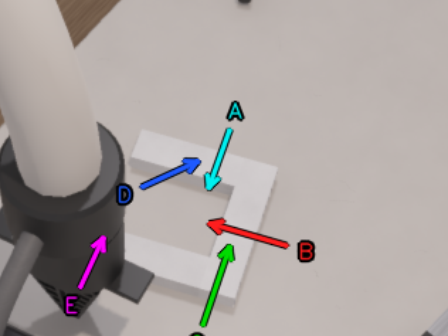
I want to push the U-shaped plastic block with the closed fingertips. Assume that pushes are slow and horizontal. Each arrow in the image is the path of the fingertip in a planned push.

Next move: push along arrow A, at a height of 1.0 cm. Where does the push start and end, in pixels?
From (229, 130) to (208, 187)

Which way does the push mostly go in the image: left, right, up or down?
down

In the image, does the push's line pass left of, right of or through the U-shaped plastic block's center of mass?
Through it

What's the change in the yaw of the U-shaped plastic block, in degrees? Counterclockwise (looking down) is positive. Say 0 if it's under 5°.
0
